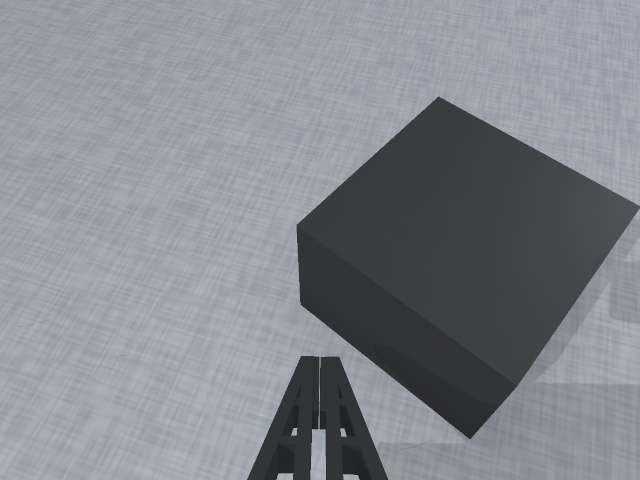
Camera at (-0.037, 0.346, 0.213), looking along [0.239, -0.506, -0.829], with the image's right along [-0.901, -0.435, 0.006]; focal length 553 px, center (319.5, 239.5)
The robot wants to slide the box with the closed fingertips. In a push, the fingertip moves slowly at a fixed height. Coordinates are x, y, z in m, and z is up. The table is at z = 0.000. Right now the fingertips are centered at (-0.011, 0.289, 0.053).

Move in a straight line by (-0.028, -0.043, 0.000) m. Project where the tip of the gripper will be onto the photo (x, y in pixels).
(452, 289)

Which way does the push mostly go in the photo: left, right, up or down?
right

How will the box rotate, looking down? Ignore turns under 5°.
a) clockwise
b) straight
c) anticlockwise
c

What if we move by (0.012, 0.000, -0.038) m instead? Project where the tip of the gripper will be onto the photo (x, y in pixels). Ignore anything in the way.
(288, 389)

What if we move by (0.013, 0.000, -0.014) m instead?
(284, 364)

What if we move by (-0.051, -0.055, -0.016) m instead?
(517, 309)

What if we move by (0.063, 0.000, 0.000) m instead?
(147, 285)
